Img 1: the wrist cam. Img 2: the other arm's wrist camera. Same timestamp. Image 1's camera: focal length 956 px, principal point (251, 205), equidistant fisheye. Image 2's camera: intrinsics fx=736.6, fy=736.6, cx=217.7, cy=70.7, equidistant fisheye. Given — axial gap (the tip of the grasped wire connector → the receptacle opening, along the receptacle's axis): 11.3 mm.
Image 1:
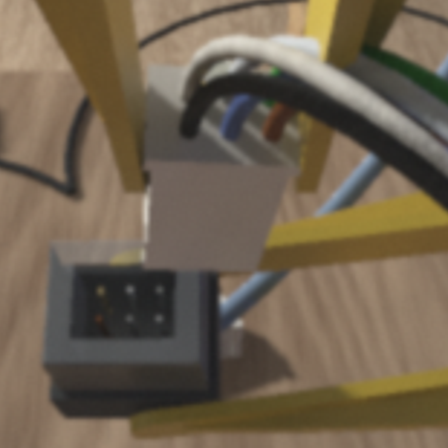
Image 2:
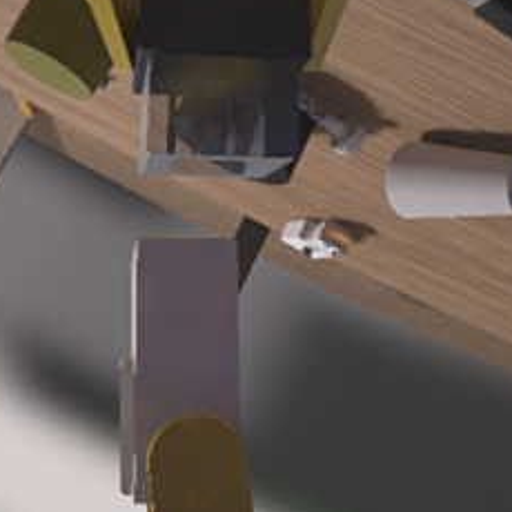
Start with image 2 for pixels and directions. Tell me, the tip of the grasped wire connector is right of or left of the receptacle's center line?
left

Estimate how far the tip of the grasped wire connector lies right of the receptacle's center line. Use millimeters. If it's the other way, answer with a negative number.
-3.6

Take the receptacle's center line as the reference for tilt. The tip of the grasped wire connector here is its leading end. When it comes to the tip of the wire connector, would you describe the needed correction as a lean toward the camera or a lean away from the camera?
Toward

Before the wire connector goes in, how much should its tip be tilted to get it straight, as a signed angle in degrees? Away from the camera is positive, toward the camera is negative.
-8°

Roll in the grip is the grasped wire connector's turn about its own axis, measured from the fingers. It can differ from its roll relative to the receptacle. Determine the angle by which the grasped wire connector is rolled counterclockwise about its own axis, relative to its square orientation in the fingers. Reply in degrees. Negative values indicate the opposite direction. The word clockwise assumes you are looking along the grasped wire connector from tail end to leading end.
0

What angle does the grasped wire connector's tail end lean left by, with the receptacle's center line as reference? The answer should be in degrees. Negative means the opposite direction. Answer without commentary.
-1

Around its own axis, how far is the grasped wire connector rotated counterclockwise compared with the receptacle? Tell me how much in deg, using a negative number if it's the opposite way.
0

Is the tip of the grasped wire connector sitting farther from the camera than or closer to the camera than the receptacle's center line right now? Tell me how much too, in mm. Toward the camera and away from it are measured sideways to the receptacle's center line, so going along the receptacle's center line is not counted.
closer, 11.7 mm
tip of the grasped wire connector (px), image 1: (199, 231)
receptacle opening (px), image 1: (122, 300)
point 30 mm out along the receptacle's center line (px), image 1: (85, 202)
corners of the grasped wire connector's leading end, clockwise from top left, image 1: (145, 191), (253, 196), (255, 273), (143, 269)
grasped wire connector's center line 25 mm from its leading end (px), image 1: (219, 132)
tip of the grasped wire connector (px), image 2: (181, 248)
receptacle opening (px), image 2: (211, 167)
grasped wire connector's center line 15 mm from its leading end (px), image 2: (181, 376)
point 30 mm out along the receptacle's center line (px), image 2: (207, 389)
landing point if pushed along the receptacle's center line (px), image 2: (183, 153)
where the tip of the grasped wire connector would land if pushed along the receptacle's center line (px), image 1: (204, 266)
